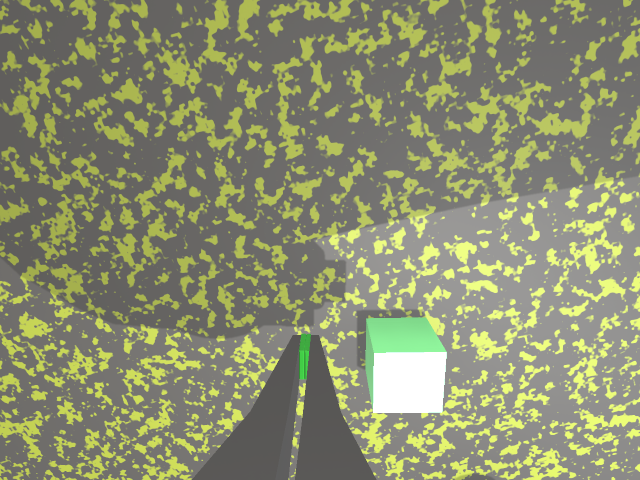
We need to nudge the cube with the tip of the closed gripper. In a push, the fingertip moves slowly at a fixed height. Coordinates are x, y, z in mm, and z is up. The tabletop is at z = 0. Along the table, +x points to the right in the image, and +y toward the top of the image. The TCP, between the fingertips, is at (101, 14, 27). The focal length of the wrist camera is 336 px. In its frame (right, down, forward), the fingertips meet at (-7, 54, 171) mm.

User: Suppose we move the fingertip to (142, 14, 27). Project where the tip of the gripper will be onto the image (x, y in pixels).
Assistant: (387, 347)

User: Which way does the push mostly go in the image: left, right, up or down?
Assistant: right

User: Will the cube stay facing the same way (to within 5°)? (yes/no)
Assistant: no

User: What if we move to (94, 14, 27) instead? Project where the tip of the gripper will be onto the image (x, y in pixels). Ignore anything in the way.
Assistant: (291, 346)

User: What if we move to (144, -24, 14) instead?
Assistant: (383, 394)

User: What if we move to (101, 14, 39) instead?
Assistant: (304, 360)

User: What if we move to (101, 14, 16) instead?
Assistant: (307, 334)
